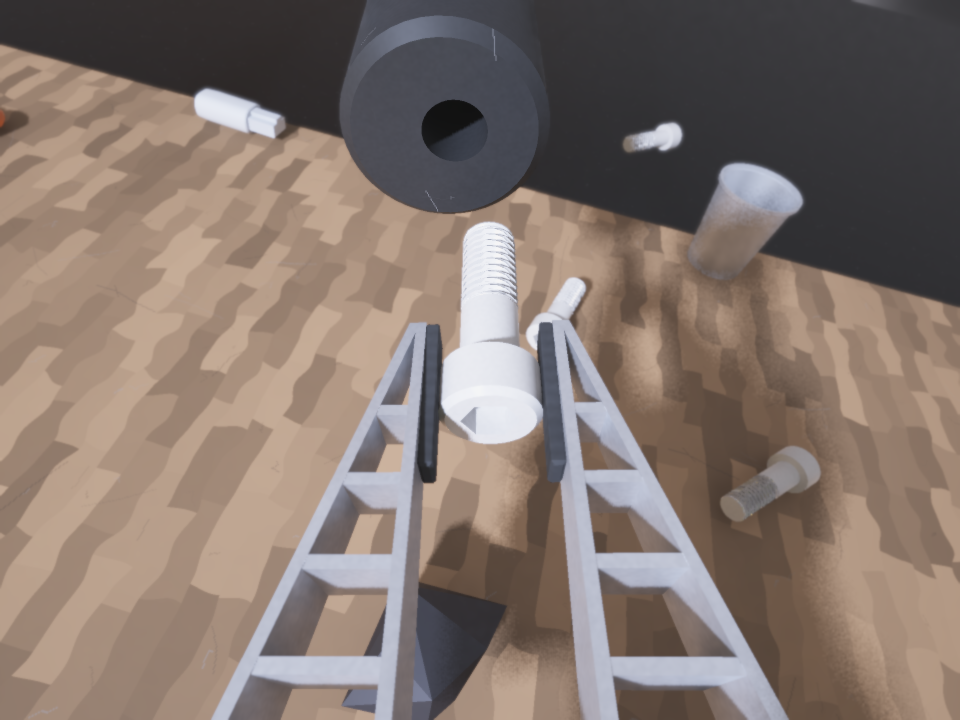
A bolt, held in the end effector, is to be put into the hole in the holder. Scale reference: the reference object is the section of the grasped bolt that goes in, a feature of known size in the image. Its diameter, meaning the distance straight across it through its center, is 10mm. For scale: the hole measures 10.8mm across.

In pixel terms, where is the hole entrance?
(454,132)
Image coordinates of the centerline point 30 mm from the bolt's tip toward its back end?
(490,367)
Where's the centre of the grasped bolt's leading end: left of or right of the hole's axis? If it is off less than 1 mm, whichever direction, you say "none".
right
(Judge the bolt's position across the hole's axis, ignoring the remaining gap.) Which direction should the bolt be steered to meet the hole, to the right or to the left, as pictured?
It should be steered to the left.
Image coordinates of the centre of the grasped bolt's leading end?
(489,241)
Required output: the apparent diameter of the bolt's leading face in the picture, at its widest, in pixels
50 px
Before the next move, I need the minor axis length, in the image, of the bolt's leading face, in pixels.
39 px
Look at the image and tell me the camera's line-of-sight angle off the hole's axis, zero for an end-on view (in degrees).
31.1°
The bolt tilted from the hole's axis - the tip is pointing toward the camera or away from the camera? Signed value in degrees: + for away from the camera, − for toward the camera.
1.2
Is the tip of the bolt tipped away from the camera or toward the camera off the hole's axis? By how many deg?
away, 1.2°
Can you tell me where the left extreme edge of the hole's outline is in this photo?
(421,131)
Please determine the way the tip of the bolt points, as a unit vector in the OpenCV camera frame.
[0.01, -0.79, 0.61]
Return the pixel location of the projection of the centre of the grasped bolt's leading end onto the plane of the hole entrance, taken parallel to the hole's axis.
(488,233)
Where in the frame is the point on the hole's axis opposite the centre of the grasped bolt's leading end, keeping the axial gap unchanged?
(454,140)
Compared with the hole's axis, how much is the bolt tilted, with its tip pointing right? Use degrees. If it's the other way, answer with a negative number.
0.4
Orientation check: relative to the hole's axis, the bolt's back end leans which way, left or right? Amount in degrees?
left, 0.4°
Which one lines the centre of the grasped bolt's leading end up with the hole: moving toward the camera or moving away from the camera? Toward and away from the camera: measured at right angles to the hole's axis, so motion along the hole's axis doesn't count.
toward
